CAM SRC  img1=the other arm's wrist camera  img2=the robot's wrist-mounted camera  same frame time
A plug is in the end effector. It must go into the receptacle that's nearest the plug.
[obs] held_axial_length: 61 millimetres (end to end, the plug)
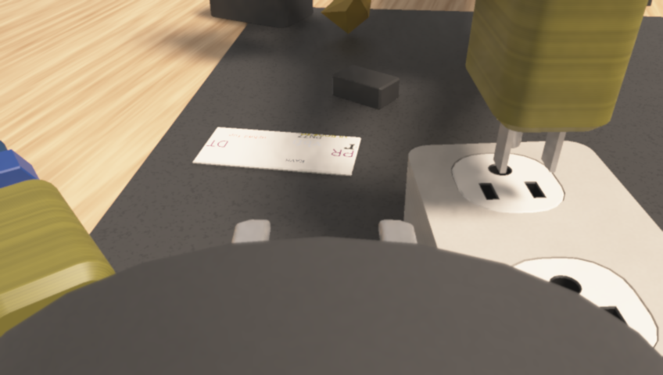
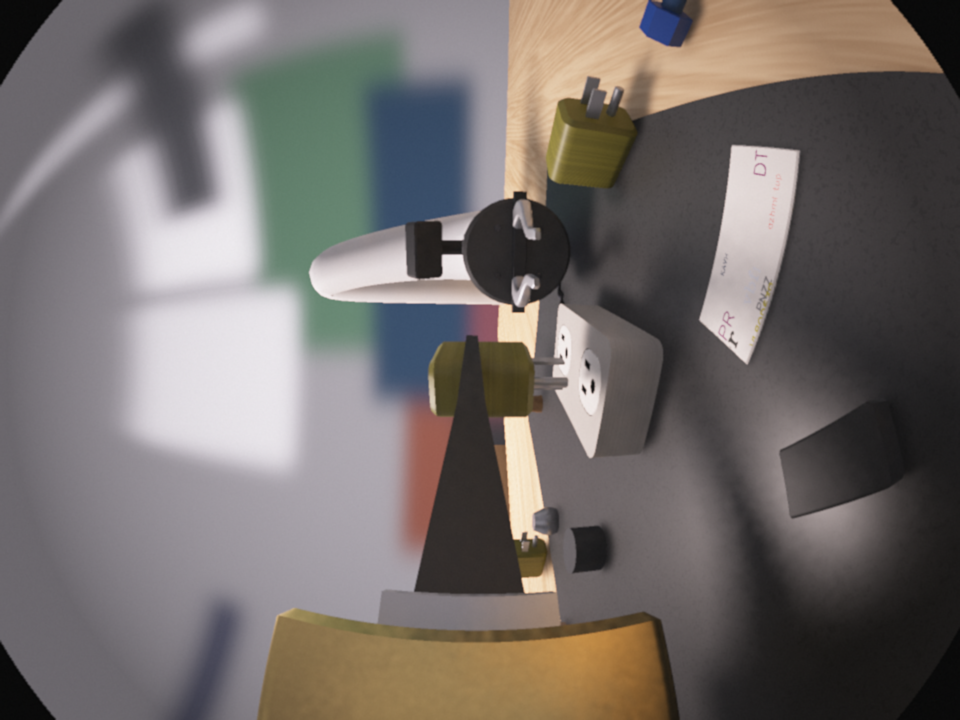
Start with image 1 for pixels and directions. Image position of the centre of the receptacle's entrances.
(506, 180)
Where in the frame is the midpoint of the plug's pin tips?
(517, 156)
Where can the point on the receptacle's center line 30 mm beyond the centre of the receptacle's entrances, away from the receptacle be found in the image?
(524, 79)
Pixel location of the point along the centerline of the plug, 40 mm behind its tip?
(551, 5)
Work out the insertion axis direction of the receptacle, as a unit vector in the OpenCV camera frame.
[0.01, 0.84, 0.54]
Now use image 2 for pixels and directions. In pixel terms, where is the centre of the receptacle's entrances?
(588, 381)
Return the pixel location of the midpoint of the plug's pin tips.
(565, 377)
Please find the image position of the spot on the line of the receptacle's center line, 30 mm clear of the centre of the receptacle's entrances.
(525, 381)
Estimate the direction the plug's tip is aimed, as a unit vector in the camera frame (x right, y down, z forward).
[1.00, 0.01, -0.04]
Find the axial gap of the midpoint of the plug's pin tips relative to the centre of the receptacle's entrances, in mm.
10.3 mm
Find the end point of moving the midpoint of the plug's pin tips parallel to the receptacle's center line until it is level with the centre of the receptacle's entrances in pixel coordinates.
(585, 377)
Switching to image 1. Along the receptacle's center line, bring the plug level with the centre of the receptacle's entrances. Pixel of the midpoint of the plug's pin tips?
(511, 189)
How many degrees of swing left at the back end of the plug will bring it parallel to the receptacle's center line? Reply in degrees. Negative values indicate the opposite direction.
+2
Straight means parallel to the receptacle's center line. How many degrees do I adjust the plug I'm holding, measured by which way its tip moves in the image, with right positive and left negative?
2°
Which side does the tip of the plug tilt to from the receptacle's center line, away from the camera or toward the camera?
Away
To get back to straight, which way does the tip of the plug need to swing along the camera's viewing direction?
Toward the camera
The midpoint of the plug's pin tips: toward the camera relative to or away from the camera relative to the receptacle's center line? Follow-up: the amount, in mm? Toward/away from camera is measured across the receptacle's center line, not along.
Toward, 4.3 mm
